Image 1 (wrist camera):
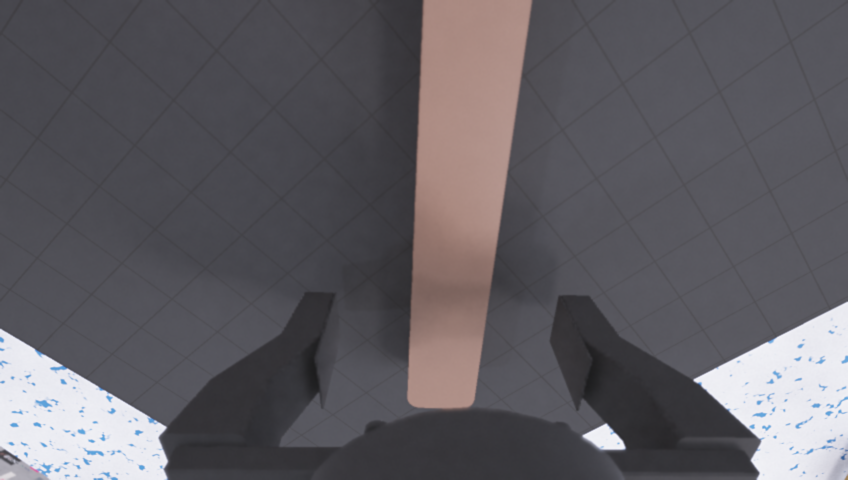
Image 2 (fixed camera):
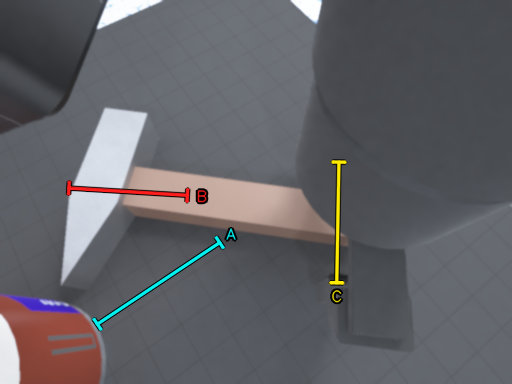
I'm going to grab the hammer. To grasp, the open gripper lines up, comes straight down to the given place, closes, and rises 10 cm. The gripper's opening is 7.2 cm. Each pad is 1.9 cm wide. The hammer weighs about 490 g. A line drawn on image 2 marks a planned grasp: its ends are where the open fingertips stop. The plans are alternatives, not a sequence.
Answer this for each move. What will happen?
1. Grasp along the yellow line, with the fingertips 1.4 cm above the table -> It swings in the fingers, since they grip too far from its center of mass.
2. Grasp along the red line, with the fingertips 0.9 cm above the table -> A finger hits the hammer on the way in.
